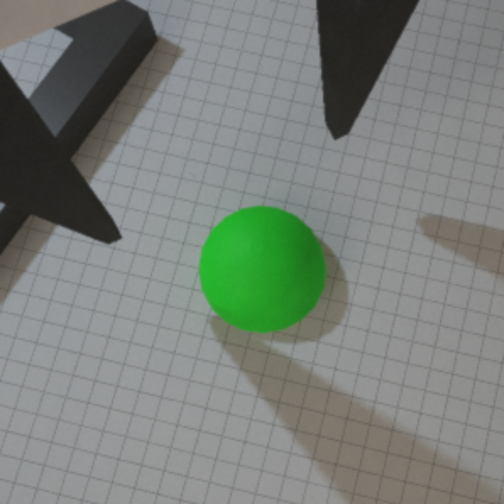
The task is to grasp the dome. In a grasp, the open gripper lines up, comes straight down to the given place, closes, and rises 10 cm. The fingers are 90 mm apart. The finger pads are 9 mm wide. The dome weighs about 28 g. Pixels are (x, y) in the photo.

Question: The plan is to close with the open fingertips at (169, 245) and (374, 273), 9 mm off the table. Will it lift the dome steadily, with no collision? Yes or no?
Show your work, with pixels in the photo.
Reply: Way in: clear.
The fingers overlap it by 19 mm from their tips.
Width at the pads: 52 mm
Once gripped, the pads press on it about 20° from head-on.
Weight: about 28 g
Center of mass: (260, 262), 3 mm horizontally from the middle of where it's gripped
The pads can hold that.
Answer: Yes
